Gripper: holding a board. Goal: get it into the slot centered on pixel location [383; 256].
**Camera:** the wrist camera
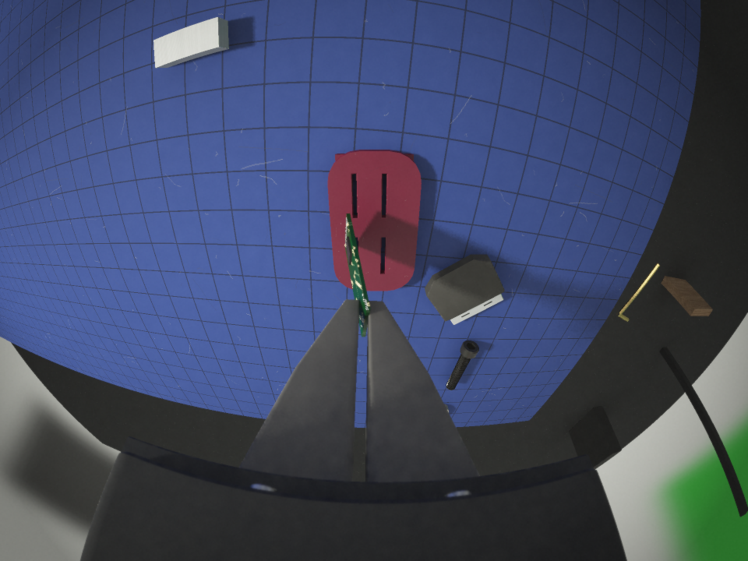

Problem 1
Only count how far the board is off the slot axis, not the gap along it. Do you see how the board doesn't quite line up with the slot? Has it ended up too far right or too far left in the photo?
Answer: It's ended up too far left.

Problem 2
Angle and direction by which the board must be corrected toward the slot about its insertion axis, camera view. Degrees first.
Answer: 4° counterclockwise

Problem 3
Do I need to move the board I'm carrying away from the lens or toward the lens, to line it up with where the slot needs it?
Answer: I need to move it away from the lens.

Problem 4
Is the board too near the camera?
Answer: Yes

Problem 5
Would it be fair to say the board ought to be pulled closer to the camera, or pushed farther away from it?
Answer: pushed

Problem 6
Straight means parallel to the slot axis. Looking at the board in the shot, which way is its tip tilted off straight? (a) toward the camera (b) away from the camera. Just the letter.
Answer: a

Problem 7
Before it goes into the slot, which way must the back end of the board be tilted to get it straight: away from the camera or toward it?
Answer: The back end must be tilted 18° toward the camera.

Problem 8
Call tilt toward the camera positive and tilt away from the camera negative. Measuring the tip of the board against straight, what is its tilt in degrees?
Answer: +18°

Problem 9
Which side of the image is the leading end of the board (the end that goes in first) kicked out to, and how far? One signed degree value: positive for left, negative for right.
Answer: 11°

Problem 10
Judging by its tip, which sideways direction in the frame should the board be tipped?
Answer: Right
